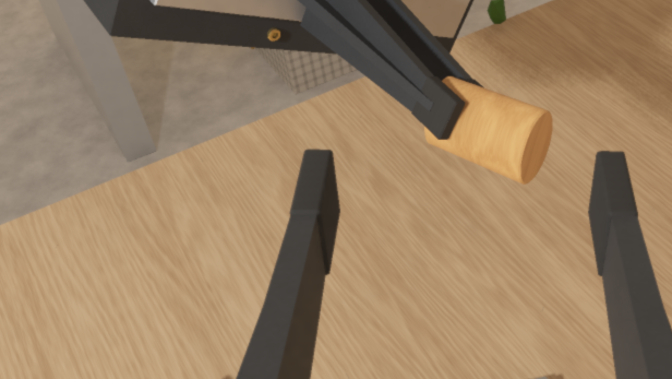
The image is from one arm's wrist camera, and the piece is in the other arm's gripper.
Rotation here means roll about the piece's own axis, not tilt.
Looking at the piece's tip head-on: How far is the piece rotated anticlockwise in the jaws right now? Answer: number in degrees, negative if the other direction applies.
-8
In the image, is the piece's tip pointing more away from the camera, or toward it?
Toward
